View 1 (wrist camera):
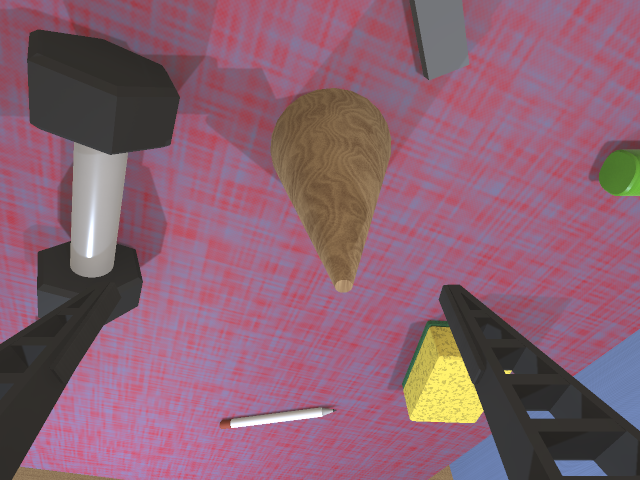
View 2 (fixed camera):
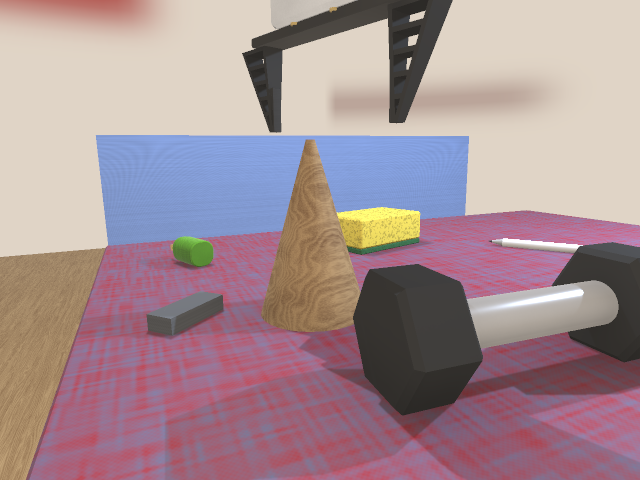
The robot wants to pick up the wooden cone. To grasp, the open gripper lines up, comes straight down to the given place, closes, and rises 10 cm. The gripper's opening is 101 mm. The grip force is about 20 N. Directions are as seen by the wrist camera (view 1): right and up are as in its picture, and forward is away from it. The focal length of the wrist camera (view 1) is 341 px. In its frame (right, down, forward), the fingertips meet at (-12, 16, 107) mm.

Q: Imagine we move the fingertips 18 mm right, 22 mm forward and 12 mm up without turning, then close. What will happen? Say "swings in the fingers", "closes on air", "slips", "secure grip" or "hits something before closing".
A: secure grip

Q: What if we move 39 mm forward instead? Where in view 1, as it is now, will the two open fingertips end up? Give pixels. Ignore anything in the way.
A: (171, 276) and (407, 278)

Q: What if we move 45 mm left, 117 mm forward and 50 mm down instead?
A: (154, 339) and (309, 340)
